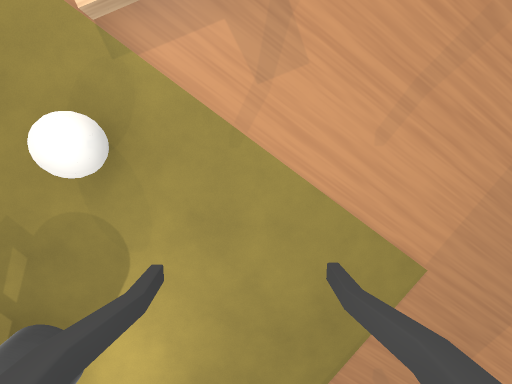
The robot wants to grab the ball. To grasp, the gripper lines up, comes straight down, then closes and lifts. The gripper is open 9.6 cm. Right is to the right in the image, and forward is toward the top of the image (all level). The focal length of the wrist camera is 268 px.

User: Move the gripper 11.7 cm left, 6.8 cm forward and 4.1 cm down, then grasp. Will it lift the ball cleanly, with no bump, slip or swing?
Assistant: Yes.

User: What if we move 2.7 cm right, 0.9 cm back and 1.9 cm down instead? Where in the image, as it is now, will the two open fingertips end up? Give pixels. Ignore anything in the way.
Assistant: (214, 271) and (357, 270)

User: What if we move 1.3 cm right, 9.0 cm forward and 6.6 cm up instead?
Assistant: (119, 89) and (449, 94)

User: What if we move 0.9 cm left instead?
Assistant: (148, 273) and (311, 271)

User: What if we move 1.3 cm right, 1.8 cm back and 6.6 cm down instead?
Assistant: (204, 255) and (317, 254)
